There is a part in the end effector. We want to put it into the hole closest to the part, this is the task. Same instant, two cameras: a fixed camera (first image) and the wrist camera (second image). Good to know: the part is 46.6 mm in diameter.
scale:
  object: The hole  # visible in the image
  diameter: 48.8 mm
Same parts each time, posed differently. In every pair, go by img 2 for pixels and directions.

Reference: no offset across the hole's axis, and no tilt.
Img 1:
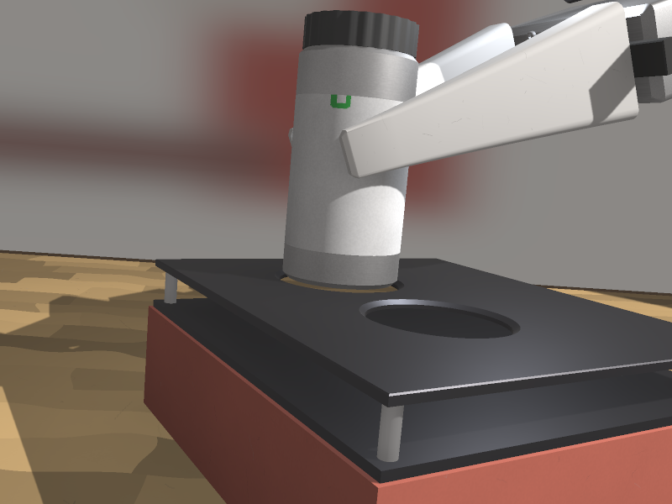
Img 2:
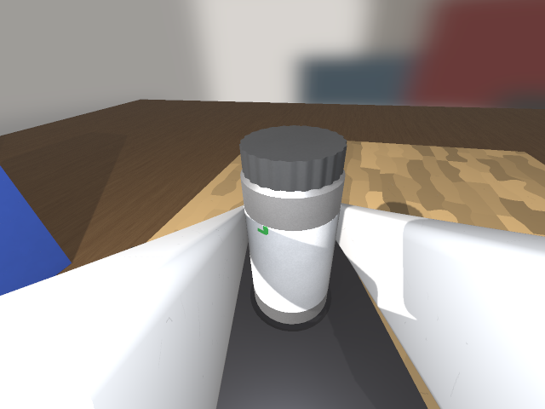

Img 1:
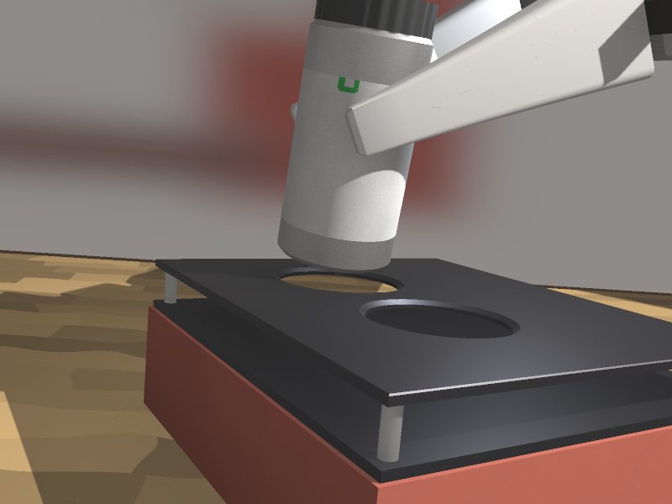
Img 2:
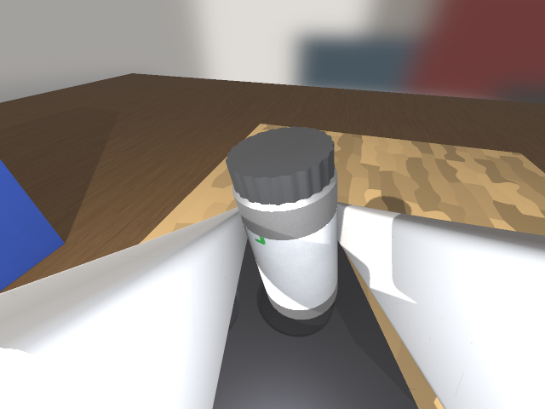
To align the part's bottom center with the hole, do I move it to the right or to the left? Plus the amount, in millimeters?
Left, 3.4 mm

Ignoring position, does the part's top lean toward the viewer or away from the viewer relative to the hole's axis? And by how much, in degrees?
Toward, 3 degrees
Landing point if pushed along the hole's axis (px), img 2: (300, 294)
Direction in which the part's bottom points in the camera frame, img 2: [0.17, 0.77, 0.61]

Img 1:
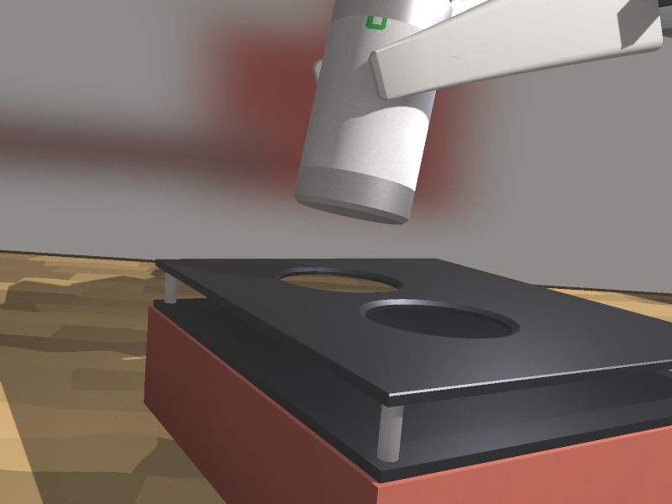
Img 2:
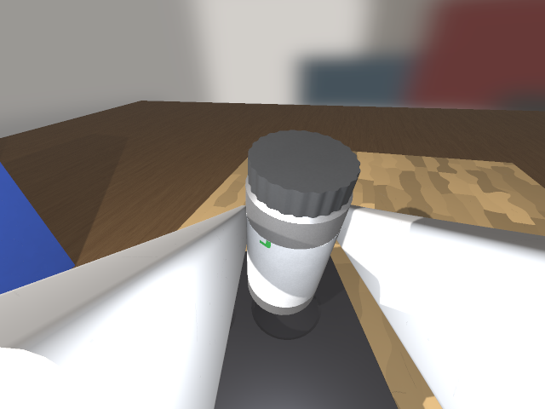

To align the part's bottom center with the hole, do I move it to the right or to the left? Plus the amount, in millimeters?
Right, 3.1 mm

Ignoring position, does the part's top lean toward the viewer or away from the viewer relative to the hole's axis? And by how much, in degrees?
Toward, 10 degrees
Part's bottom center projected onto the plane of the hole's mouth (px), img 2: (282, 304)
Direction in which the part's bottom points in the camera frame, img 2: [-0.06, 0.72, 0.69]

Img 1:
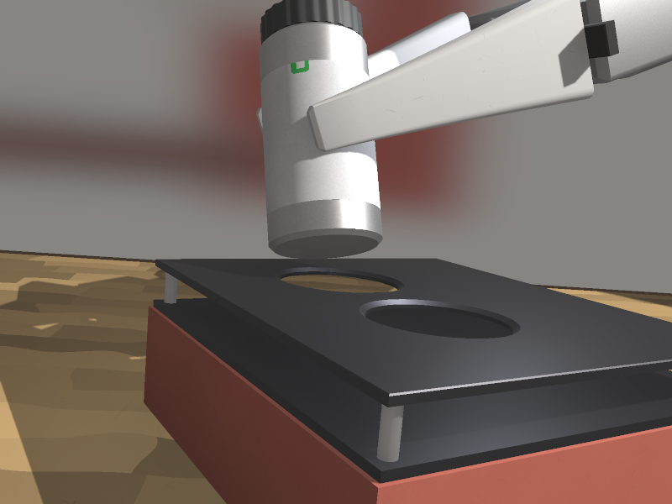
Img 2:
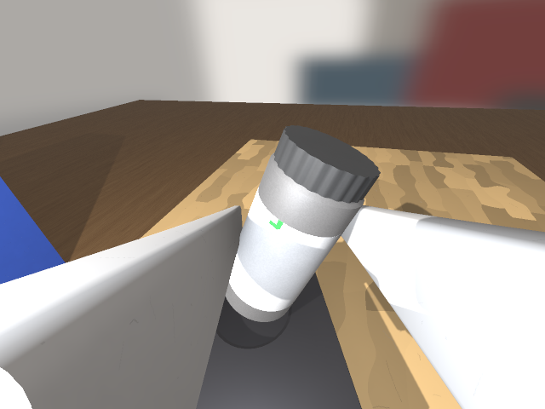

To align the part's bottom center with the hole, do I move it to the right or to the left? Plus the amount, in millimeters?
Left, 5.2 mm

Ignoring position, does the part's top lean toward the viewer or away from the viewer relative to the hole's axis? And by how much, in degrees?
Toward, 4 degrees
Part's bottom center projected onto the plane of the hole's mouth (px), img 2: (258, 299)
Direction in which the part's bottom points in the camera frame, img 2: [-0.35, 0.77, 0.53]
